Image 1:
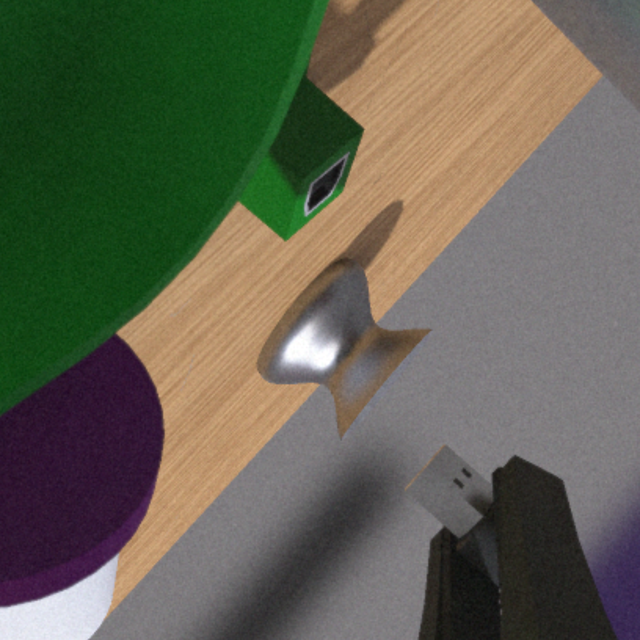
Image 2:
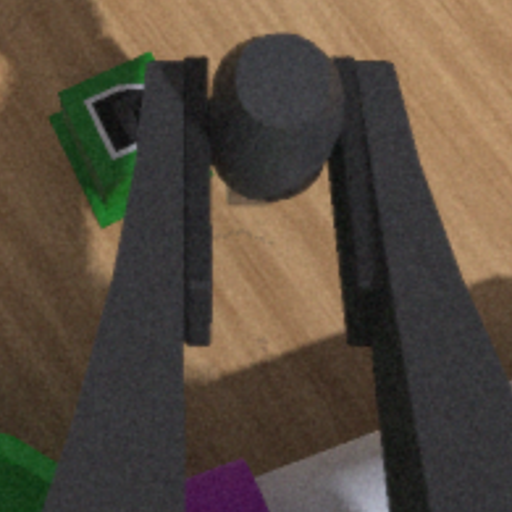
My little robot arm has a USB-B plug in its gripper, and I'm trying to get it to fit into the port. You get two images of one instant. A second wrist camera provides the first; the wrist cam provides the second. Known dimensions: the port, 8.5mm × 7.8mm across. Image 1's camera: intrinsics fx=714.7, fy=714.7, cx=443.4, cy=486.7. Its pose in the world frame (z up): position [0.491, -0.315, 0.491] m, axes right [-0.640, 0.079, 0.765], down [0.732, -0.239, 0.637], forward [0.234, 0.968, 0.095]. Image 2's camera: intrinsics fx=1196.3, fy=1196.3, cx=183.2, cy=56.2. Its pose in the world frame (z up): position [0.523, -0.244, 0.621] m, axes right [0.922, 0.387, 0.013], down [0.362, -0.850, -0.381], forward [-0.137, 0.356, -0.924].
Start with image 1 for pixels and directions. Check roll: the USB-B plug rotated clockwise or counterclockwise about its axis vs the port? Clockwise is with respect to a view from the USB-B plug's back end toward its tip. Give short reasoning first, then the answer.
Across its tip, its midline runs from (410, 481) to (435, 453)
Matched to the port, that would run from (415, 475) to (429, 460)
So it's rolled about 26° clockwise
Answer: Clockwise

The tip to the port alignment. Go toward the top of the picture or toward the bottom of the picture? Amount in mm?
Up, 24.0 mm

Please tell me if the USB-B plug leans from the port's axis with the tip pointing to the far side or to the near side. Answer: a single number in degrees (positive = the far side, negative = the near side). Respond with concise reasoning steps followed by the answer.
If it were straight, the USB-B plug would be seen about 93° from end-on
It's seen about 90° from end-on
Its back end leans 93 - 90 = 3° to the near side, so its tip points to the far side
Answer: 3

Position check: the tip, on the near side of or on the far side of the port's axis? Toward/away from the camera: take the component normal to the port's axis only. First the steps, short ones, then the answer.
Image 1: tip at (422, 468), port at (324, 186)
Image 2: tip at (259, 169), port at (127, 116)
Let g be the gap along the axis, d the offset away from image 1's camera, and s the offset downward in image 1
s ≈ 24.0 mm
In image 1 it looks 36.4 mm out along the axis: 0.96 g + 0.27 d - 0.03 s = 36.4
In image 2 it looks -6.9 mm out along the axis: 0.34 g + 0.76 d - 0.55 s = -6.9
Solving: g = 41.6 mm, d = -10.3 mm
Answer: Near side
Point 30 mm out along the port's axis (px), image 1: (464, 308)
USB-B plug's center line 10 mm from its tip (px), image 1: (470, 509)
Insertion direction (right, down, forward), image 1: [-0.76, -0.64, -0.10]
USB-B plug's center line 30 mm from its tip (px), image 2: (281, 85)
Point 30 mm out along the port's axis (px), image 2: (120, 34)
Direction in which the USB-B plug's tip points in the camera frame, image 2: [0.00, 0.32, 0.95]
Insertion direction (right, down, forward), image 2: [-0.01, 0.38, 0.92]
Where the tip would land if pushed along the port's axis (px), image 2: (238, 256)
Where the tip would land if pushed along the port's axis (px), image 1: (215, 295)

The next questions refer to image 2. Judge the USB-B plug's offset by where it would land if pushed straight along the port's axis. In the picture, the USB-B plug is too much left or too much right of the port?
Too much right

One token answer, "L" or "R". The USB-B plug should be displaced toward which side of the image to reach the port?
L

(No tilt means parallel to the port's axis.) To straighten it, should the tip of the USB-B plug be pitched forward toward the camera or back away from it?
The tip should be pitched forward toward the camera.
